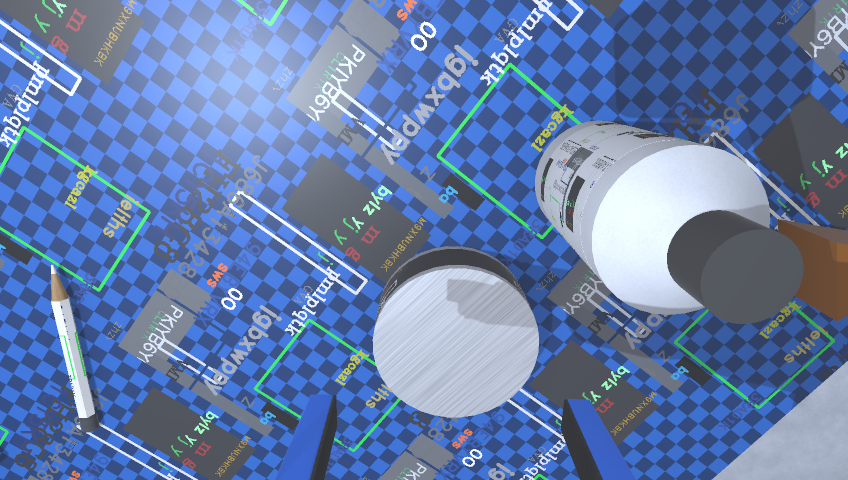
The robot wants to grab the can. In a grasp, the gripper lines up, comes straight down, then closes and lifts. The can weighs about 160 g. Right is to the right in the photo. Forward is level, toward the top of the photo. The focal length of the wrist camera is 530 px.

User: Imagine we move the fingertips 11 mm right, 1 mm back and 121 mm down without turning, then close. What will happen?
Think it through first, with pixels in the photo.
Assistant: Open fingertips: (395, 267) and (523, 270)
Their height above the table: 25 mm
Way in: clear.
The fingers overlap it by 10 mm from their tips.
They meet a corner or a slope.
That's too steep for friction to hold.
Answer: It slips out as the fingers close.
